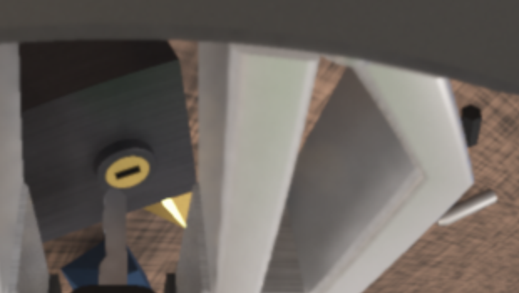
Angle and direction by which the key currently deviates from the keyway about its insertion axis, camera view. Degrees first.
12° clockwise

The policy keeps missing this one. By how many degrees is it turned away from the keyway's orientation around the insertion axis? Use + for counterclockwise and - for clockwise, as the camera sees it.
-12°

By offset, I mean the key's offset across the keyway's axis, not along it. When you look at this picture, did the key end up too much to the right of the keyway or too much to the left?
left

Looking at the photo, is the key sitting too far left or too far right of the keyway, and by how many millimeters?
Too far left, 5.7 mm

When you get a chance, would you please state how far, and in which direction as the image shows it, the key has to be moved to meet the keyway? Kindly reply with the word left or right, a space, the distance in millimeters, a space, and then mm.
right 5.7 mm

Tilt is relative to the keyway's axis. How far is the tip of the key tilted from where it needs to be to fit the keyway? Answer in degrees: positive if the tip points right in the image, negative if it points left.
+14°

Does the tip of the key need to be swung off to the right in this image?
No.

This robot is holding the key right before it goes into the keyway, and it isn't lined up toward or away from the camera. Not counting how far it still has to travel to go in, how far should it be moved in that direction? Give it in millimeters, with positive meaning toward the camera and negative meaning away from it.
-2.6 mm
